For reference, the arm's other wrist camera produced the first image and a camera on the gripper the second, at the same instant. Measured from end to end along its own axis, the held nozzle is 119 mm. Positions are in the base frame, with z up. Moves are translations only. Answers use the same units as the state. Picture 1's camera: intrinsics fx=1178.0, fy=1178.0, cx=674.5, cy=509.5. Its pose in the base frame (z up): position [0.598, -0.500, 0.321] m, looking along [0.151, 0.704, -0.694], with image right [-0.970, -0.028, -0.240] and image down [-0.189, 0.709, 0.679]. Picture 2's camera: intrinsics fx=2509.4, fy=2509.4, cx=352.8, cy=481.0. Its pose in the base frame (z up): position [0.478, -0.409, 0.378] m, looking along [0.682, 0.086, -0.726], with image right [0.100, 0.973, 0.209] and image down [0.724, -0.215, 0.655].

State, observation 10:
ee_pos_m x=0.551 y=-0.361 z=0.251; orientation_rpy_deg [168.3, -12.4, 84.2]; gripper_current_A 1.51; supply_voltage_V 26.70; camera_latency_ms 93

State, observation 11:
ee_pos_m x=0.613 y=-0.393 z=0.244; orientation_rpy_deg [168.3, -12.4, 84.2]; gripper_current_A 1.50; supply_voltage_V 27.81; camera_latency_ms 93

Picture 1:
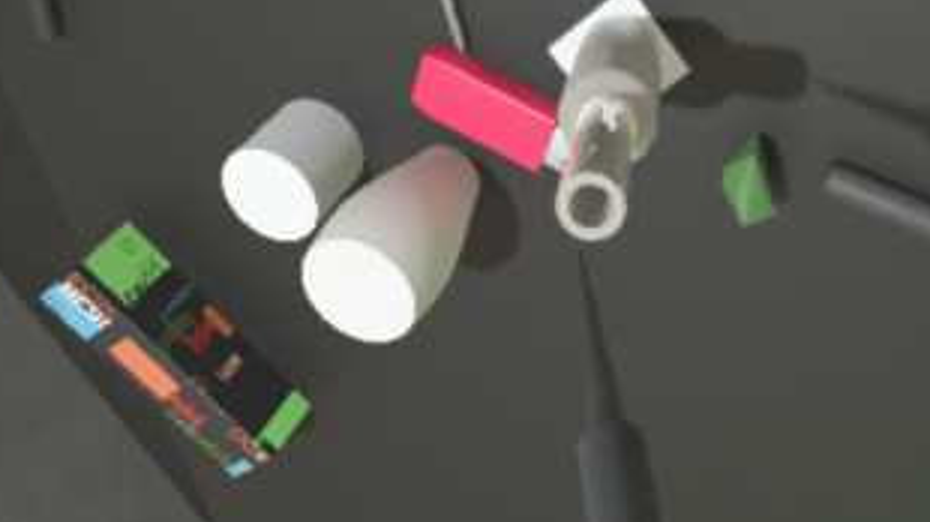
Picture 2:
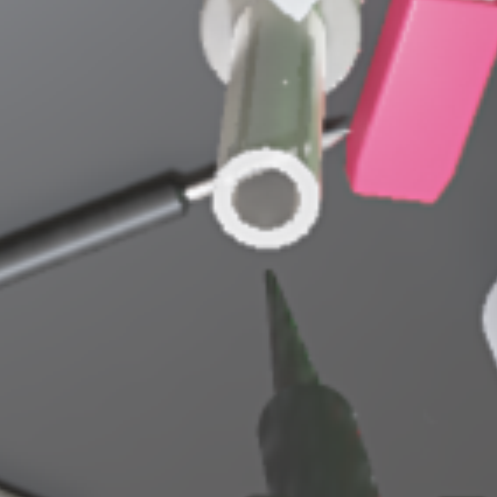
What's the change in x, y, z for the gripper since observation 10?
x=0.062 y=-0.032 z=-0.007
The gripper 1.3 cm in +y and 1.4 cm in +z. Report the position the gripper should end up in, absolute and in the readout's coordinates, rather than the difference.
x=0.613 y=-0.380 z=0.258
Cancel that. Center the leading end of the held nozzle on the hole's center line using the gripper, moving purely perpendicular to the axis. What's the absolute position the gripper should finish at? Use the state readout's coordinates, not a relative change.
x=0.612 y=-0.394 z=0.244
